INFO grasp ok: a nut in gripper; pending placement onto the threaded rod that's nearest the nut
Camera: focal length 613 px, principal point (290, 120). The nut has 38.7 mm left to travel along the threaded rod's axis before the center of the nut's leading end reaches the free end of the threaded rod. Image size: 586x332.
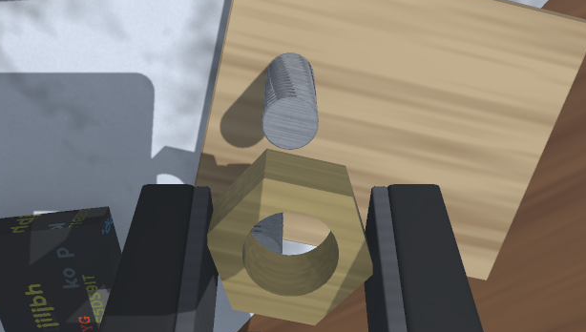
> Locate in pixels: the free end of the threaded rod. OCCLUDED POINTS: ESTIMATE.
(290, 124)
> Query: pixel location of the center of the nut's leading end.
(290, 217)
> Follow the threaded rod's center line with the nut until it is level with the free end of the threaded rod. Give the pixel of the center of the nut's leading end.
(290, 115)
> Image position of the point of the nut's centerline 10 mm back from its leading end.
(290, 254)
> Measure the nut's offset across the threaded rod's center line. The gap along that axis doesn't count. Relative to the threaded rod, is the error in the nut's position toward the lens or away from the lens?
Toward the lens
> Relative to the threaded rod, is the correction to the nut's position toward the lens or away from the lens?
Away from the lens
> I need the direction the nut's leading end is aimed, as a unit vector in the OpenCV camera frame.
[0.00, -0.32, 0.95]
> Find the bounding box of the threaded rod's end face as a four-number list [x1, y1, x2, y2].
[261, 98, 318, 150]
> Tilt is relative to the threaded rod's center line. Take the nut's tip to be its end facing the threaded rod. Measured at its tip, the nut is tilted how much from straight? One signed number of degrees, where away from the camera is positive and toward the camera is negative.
+4°
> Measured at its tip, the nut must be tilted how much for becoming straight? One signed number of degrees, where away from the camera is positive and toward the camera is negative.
-4°
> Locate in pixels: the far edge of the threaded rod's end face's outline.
(290, 150)
